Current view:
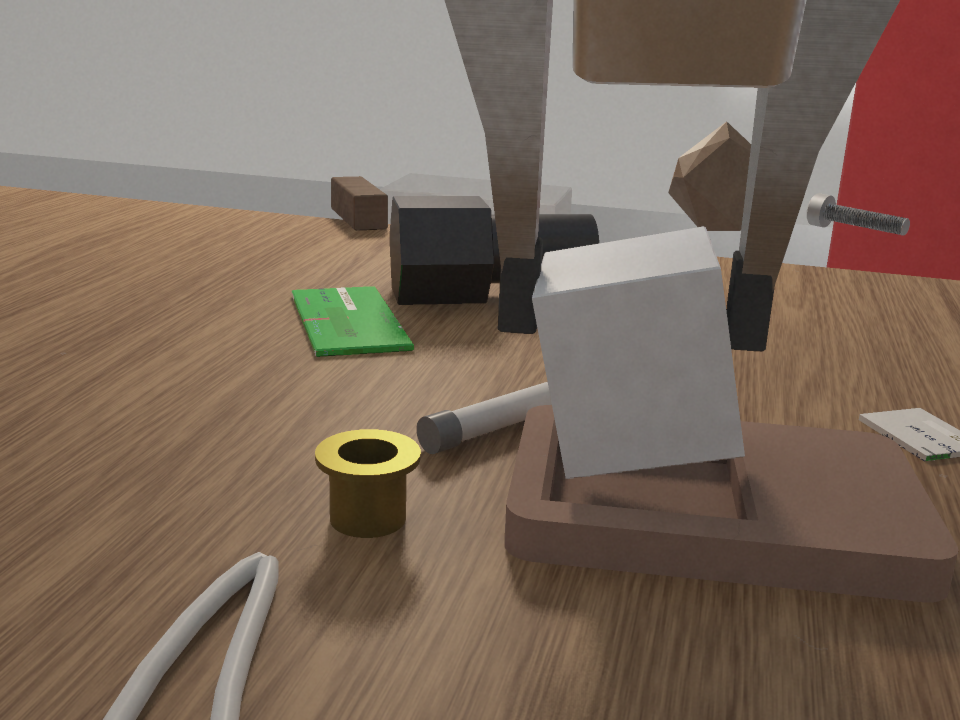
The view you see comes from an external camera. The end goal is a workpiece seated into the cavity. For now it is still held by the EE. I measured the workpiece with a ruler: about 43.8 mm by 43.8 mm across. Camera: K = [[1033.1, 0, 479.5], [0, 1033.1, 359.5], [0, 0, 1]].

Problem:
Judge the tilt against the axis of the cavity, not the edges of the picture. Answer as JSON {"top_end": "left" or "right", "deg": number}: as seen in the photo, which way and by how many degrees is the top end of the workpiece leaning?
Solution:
{"top_end": "left", "deg": 13.5}

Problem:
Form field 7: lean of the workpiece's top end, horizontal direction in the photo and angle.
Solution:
Left, 13.5°
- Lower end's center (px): [651, 433]
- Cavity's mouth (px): [646, 463]
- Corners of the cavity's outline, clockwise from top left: [560, 419], [730, 433], [749, 516], [549, 496]
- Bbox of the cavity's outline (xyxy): [549, 419, 749, 516]
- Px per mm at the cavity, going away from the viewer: 1.6
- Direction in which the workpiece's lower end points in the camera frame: [0.19, 0.93, 0.31]
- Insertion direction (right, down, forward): [-0.04, 0.94, 0.35]
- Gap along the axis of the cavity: 9.0 mm
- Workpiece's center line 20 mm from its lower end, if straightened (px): [658, 362]
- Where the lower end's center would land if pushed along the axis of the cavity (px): [648, 464]
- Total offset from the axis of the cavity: 0.7 mm
